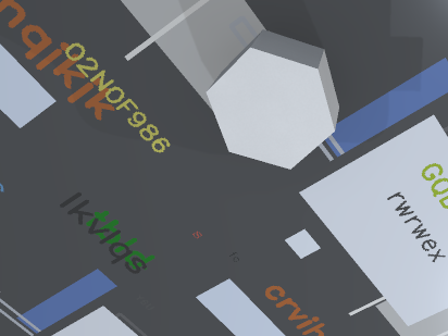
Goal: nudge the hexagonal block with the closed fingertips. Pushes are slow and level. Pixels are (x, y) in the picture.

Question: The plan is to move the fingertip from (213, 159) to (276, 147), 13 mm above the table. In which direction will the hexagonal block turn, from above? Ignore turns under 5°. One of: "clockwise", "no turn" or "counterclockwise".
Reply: counterclockwise
